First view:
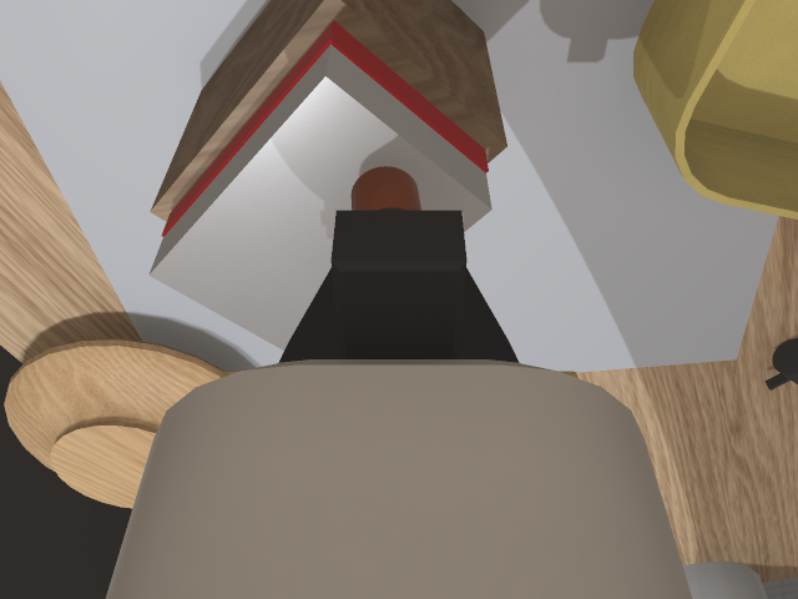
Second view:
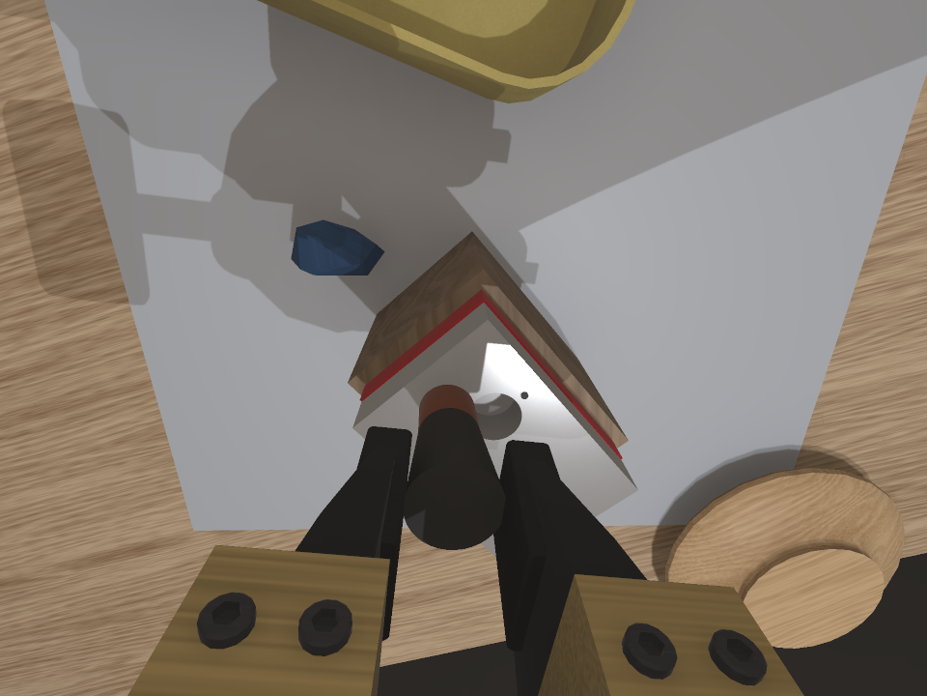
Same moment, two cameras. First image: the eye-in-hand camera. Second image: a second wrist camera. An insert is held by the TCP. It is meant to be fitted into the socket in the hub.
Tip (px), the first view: [384, 193]
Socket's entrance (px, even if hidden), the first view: [371, 230]
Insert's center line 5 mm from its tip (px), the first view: [386, 207]
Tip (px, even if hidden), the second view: [447, 409]
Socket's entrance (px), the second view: [494, 417]
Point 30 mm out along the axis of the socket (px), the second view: [507, 489]
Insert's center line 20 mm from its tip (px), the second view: [450, 448]
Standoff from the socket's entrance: 4.1 mm
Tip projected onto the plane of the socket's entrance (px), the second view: [447, 401]
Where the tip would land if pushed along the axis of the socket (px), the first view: [384, 182]
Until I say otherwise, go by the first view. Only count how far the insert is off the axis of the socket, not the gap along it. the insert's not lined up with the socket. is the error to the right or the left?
to the right
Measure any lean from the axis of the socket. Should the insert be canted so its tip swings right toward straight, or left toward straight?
Right
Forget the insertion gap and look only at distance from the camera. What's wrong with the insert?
Too close to the camera.
